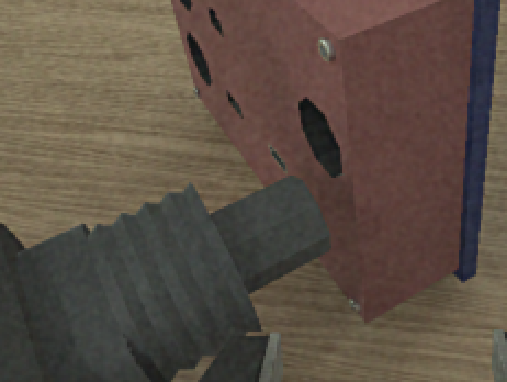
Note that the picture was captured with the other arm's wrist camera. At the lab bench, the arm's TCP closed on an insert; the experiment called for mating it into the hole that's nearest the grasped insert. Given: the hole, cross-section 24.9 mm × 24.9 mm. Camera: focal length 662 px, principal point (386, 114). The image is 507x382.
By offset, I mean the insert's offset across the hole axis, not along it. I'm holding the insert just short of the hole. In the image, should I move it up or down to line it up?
up
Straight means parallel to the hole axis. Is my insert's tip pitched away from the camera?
No.
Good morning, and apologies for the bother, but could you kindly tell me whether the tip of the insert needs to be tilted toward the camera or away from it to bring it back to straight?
Away
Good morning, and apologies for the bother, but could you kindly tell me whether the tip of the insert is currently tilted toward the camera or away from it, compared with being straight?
Toward
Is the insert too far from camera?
No
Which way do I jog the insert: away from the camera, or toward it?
away
